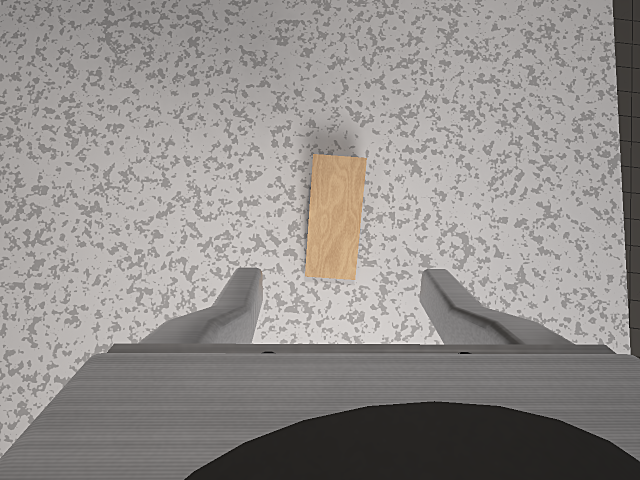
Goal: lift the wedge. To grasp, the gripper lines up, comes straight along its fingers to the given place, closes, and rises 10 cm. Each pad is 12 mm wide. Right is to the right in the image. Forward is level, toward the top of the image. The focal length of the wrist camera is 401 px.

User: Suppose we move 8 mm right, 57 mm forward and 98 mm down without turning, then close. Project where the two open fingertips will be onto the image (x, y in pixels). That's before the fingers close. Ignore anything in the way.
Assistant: (298, 186) and (383, 187)

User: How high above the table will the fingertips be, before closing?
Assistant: 28 mm

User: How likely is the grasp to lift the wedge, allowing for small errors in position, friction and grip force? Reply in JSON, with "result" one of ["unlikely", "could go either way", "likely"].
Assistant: {"result": "unlikely"}

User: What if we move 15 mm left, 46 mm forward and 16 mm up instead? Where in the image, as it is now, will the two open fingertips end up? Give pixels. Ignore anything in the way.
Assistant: (206, 121) and (379, 124)

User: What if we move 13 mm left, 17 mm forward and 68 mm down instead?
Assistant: (251, 251) and (353, 252)
